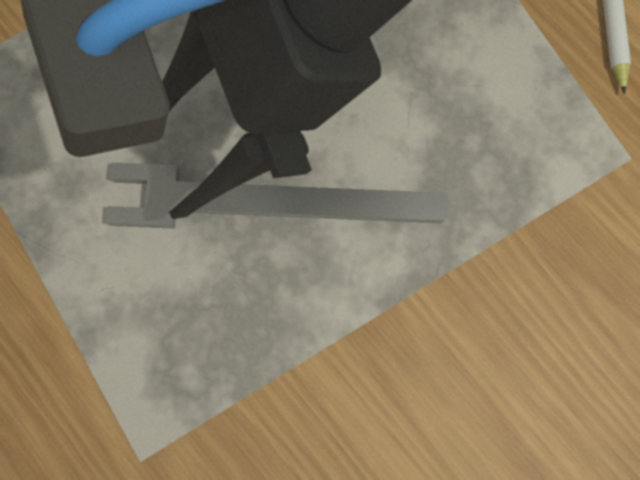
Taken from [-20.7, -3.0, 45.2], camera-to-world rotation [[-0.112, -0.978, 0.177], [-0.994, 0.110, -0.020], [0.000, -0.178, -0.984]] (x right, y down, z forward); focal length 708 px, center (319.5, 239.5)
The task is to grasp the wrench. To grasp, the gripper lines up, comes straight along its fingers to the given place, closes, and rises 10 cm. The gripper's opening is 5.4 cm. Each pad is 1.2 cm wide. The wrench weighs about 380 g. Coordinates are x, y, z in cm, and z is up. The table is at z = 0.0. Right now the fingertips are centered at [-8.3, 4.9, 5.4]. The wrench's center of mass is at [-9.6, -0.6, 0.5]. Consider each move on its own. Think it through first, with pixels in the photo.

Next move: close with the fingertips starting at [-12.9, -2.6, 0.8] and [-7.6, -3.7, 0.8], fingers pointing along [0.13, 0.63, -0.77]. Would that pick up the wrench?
Open fingertips: [300, 245] and [308, 163]
Their height above the table: 0.8 cm
Way in: clear.
The fingers overlap it by 0.8 cm from their tips.
Width at the pads: 1.8 cm
Once gripped, the pads press on it head-on.
Weight: about 380 g
Center of mass: [263, 200]
The pads can hold that.
Answer: Yes.

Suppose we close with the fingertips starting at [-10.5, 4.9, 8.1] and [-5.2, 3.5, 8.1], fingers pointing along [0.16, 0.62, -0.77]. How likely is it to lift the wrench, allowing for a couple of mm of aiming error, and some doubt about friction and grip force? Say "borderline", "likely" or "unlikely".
Open fingertips: [152, 193] and [171, 99]
Their height above the table: 8.1 cm
Way in: clear.
Between the pads: nothing. They close 10.4 cm to the side of it.
Answer: unlikely

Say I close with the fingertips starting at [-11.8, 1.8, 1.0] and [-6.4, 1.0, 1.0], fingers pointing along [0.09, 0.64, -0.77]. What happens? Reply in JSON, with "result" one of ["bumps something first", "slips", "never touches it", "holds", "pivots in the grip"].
Open fingertips: [229, 235] and [233, 153]
Their height above the table: 1.0 cm
Way in: clear.
The fingers overlap it by 0.5 cm from their tips.
Width at the pads: 1.7 cm
Once gripped, the pads press on it head-on.
Weight: about 380 g
Center of mass: [263, 200]
The pads can hold that.
Answer: {"result": "holds"}

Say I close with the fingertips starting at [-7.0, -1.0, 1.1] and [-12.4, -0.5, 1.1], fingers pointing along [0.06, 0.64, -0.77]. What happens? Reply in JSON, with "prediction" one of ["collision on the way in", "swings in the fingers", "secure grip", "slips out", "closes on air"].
Open fingertips: [266, 158] and [266, 240]
Their height above the table: 1.1 cm
Way in: clear.
The fingers overlap it by 0.4 cm from their tips.
Width at the pads: 1.8 cm
Once gripped, the pads press on it about 5° from head-on.
Weight: about 380 g
Center of mass: [263, 200]
The pads can hold that.
Answer: {"prediction": "secure grip"}

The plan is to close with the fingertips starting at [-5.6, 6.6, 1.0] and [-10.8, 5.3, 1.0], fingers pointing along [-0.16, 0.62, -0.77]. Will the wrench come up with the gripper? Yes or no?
Open fingertips: [146, 150] and [173, 226]
Their height above the table: 1.0 cm
Way in: clear.
The fingers overlap it by 0.5 cm from their tips.
They meet a corner or a slope.
That's too steep for friction to hold.
Answer: No

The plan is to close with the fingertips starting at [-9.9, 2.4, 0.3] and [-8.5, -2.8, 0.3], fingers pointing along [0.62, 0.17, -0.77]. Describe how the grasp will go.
Open fingertips: [219, 210] and [296, 180]
Their height above the table: 0.3 cm
Way in: a finger hits the wrench at [304, 196].
Answer: A finger hits the wrench on the way in.

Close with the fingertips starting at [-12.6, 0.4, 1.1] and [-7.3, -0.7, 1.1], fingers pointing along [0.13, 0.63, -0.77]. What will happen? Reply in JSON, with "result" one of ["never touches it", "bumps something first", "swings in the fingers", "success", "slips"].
Open fingertips: [252, 244] and [261, 162]
Their height above the table: 1.1 cm
Way in: clear.
The fingers overlap it by 0.4 cm from their tips.
Width at the pads: 1.8 cm
Once gripped, the pads press on it head-on.
Weight: about 380 g
Center of mass: [263, 200]
The pads can hold that.
Answer: {"result": "success"}

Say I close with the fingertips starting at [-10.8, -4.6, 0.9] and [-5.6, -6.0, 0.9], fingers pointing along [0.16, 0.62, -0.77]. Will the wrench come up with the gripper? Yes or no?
Open fingertips: [328, 209] and [339, 130]
Their height above the table: 0.9 cm
Way in: a finger hits the wrench at [340, 211].
Answer: No
